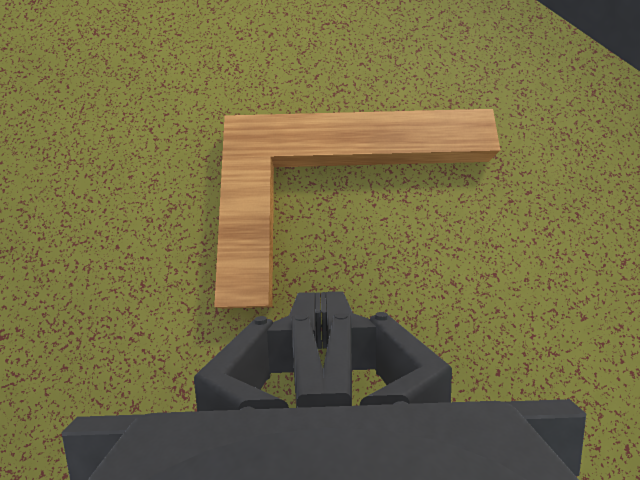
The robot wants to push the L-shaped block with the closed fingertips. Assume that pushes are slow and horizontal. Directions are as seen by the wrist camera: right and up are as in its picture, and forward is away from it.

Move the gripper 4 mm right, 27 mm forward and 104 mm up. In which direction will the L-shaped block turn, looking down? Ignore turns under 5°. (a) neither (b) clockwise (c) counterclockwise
a
